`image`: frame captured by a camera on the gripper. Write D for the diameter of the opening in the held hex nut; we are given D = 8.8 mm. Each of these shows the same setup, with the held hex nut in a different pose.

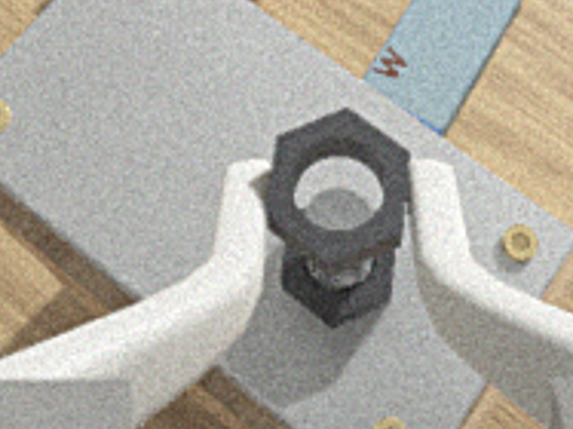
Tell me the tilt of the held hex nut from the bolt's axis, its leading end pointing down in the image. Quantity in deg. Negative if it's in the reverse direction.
0
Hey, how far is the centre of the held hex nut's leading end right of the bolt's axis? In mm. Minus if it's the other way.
0.0

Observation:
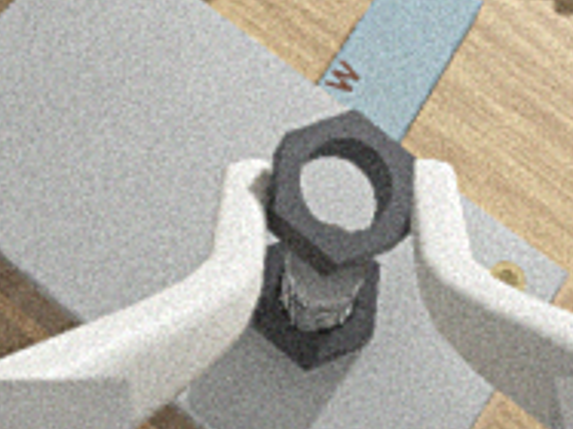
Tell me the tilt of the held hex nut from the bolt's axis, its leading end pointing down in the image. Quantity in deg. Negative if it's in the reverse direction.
0
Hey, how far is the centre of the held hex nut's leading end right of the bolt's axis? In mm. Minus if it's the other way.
+0.5

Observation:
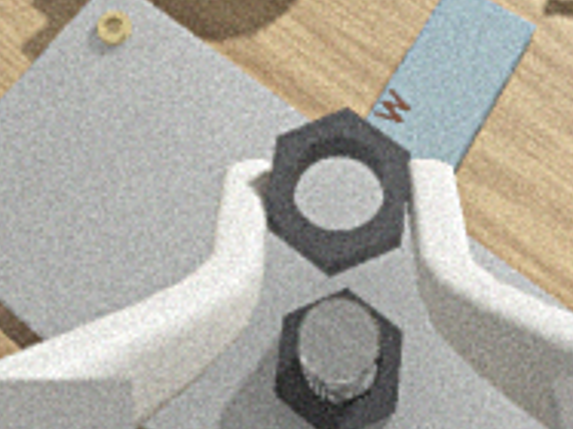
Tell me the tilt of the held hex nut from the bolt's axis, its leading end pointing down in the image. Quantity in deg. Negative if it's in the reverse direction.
0
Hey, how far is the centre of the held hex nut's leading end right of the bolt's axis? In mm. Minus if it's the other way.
+0.2

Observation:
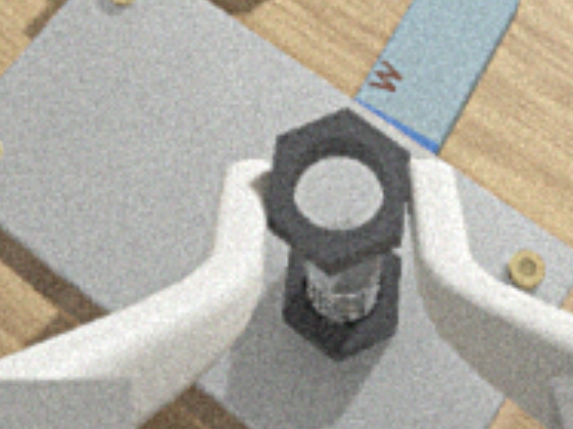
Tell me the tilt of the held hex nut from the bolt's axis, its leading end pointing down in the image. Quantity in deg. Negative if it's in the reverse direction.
0
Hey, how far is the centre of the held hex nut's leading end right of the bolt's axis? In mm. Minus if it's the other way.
-0.3

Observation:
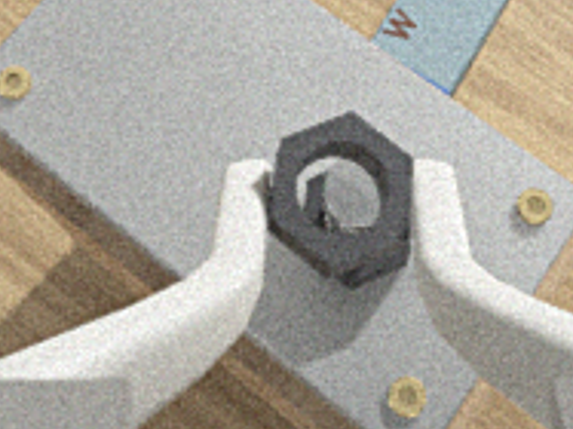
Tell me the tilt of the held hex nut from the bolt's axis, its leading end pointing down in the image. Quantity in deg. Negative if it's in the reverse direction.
0
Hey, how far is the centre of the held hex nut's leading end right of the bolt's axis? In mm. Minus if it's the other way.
-2.6

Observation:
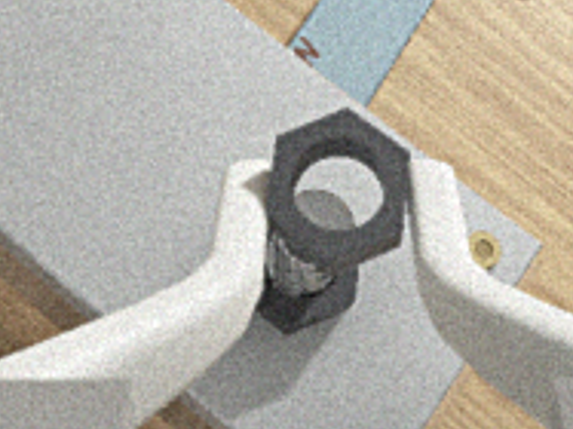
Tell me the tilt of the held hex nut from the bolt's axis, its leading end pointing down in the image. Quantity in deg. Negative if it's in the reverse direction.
+1
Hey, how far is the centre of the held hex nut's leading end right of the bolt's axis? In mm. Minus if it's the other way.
+2.1

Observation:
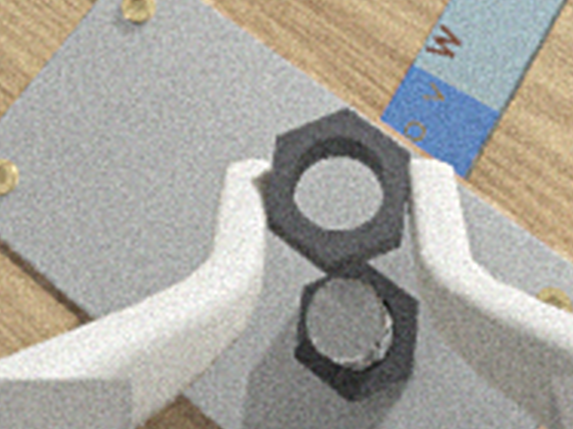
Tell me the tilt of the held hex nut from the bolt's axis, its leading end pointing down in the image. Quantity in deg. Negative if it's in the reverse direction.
+5
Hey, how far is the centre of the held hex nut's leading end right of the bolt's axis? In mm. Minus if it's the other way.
-0.1

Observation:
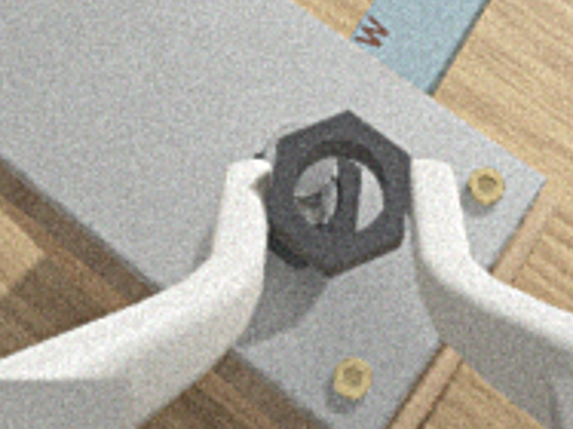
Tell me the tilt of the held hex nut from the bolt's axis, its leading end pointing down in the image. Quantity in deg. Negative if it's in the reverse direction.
-2
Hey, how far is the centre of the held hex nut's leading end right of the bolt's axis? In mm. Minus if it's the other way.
+3.9
